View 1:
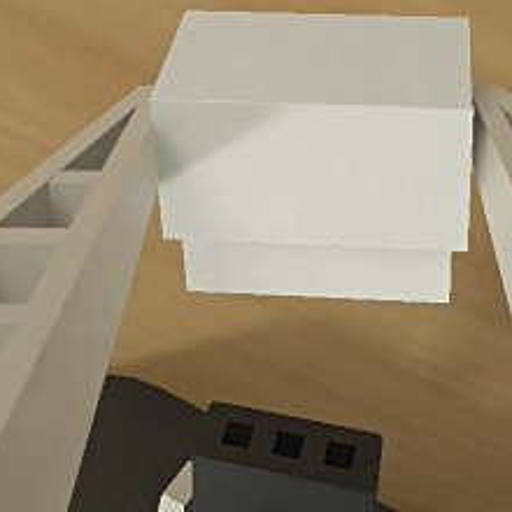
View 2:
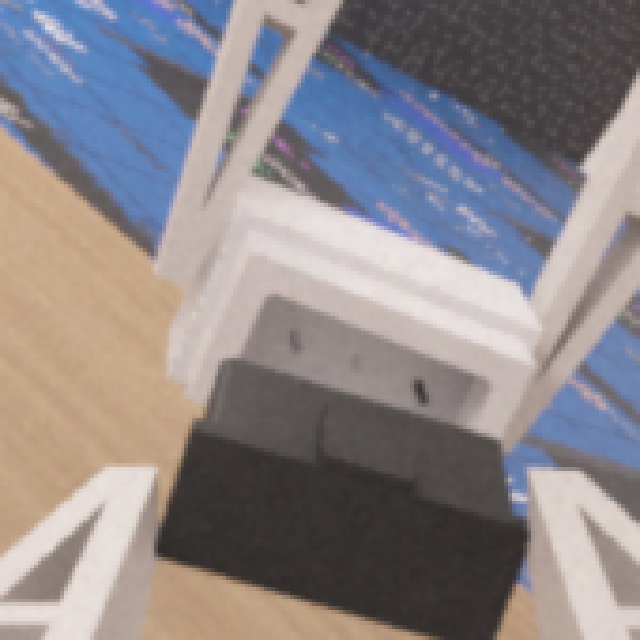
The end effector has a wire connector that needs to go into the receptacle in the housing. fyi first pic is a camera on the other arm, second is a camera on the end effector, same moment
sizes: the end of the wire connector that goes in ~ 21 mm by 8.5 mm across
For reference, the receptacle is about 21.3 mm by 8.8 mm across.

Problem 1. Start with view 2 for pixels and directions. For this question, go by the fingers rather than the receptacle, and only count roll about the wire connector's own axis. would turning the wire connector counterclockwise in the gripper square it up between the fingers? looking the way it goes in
yes
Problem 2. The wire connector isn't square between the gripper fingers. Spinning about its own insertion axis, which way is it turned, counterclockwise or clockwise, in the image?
clockwise
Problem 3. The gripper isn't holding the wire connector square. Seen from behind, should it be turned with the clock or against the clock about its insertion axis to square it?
It should be turned against the clock.
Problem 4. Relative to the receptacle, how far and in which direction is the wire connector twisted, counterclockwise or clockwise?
It's twisted 6° counterclockwise.
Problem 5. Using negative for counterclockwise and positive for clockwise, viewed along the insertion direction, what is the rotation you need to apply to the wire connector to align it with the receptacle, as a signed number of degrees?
+6°
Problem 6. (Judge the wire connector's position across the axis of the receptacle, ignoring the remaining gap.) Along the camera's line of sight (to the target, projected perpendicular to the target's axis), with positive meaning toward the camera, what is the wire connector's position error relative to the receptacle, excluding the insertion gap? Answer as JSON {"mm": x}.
{"mm": 4}
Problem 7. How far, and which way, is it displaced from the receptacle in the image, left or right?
2 mm left
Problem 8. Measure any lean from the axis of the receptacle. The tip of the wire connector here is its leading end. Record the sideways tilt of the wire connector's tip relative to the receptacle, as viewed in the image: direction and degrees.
Right, 5°
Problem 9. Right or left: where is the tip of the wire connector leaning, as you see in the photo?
right
